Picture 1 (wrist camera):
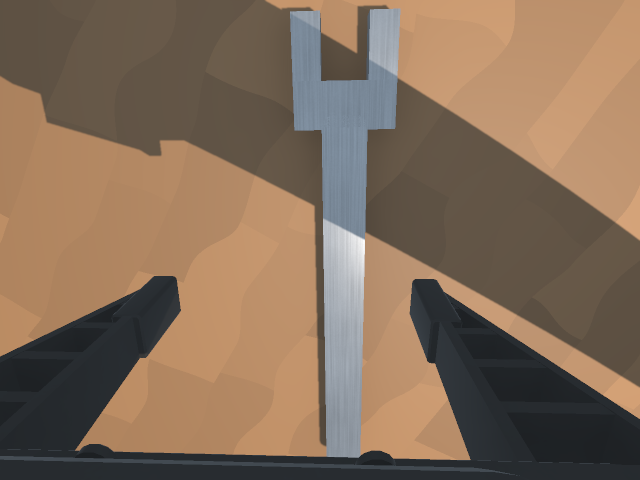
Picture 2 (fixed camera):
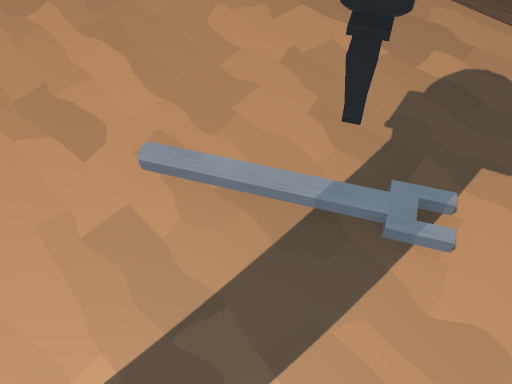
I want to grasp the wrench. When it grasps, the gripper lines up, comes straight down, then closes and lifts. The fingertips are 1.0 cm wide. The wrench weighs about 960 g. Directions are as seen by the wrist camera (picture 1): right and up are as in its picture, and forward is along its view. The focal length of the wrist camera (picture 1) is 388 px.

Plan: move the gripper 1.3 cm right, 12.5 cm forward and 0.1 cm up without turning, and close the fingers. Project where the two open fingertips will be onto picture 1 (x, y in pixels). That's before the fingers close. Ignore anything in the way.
(270, 265) and (385, 266)

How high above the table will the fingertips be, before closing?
0.4 cm

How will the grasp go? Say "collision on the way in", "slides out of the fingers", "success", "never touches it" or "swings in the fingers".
success

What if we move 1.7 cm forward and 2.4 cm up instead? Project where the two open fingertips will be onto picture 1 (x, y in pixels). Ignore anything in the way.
(196, 221) and (399, 223)

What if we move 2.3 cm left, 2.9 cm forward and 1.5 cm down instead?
(148, 321) and (334, 323)
